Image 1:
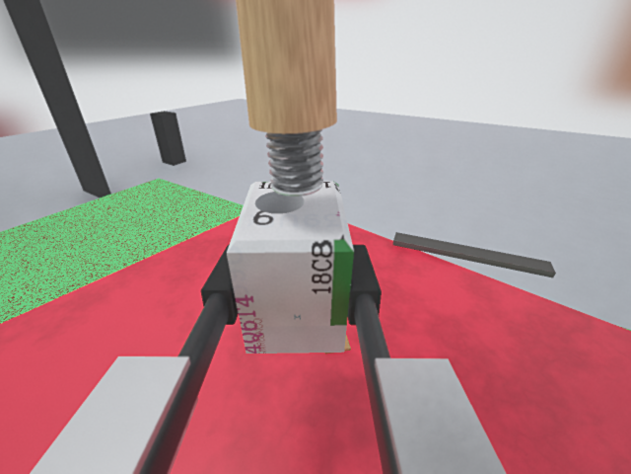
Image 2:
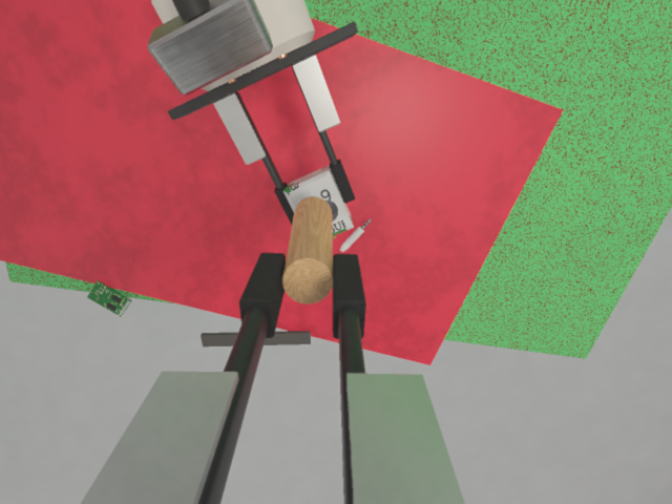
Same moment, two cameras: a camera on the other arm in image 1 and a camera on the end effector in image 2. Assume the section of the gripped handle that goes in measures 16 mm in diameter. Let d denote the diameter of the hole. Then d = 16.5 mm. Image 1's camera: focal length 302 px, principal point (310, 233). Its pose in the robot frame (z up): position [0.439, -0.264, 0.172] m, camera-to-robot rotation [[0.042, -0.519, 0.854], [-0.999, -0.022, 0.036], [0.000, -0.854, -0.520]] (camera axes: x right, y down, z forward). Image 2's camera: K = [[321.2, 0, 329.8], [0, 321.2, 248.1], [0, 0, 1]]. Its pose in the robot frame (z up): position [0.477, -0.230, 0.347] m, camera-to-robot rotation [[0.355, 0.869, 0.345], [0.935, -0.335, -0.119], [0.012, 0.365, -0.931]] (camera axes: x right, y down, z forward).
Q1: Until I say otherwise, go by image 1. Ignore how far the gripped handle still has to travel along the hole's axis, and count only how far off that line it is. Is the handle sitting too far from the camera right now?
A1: No
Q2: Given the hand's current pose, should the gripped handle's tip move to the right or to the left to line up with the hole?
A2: Left
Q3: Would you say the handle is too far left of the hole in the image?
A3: No
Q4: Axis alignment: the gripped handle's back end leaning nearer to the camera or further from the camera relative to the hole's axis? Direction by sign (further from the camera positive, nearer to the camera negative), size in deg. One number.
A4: 0
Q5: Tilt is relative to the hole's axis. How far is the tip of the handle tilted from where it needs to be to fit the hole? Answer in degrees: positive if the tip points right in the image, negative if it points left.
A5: +2°
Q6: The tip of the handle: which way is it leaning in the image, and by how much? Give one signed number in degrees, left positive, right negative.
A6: -2°
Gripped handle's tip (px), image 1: (297, 185)
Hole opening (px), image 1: (279, 201)
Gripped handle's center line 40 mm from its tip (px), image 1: (287, 24)
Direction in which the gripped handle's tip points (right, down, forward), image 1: [0.04, 0.84, 0.55]
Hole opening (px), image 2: (326, 211)
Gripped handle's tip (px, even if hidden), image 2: (313, 209)
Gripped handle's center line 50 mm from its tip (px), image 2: (312, 228)
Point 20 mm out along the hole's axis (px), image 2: (326, 218)
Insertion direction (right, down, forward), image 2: [0.00, -0.33, 0.94]
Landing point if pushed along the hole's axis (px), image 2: (314, 206)
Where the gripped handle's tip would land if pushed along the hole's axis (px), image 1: (298, 211)
